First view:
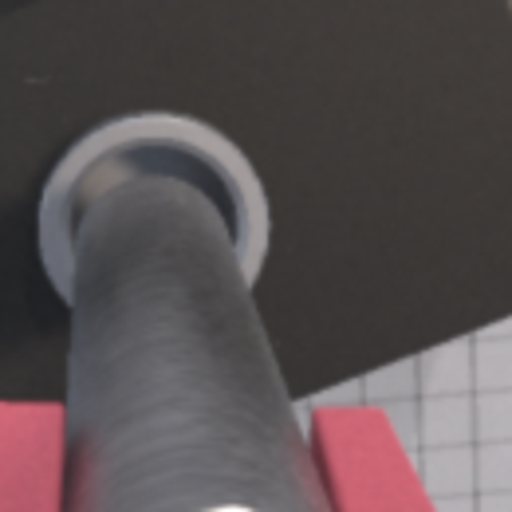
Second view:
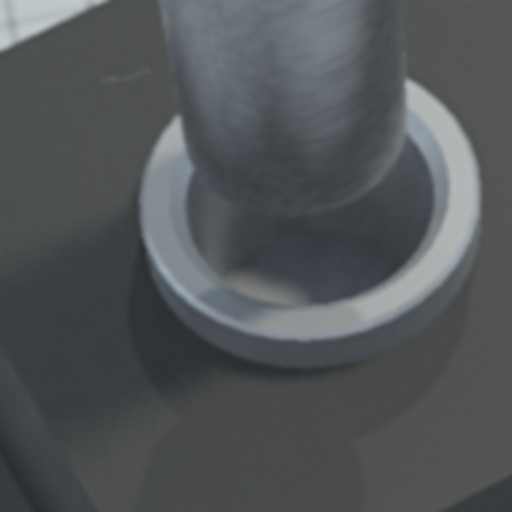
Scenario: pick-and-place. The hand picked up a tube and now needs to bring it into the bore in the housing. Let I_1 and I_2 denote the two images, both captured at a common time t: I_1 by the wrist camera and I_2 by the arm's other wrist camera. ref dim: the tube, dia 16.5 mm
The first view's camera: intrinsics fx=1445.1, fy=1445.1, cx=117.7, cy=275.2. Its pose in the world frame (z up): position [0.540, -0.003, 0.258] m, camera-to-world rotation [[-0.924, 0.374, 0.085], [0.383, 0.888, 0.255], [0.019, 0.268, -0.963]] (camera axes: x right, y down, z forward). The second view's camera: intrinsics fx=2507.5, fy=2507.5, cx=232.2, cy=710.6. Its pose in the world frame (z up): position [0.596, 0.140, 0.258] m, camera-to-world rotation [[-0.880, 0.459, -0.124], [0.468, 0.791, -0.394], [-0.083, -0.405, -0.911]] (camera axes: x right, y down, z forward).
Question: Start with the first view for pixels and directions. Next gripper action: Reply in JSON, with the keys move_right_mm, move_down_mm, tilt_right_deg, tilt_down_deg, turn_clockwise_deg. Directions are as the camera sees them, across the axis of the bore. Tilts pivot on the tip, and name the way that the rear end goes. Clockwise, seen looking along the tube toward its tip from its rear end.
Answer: {"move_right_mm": 0.6, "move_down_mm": -0.1, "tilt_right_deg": 0, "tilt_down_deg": 0, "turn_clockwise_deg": 0}
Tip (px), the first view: (152, 251)
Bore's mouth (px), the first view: (154, 231)
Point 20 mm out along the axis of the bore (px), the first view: (162, 279)
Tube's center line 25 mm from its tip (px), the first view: (163, 321)
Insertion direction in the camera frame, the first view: [-0.02, -0.27, 0.96]
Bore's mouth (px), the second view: (308, 191)
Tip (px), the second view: (294, 122)
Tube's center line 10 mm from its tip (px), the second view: (285, 34)
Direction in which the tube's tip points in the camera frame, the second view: [0.09, 0.40, 0.91]
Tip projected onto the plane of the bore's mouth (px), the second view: (301, 192)
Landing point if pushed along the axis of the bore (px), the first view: (149, 232)
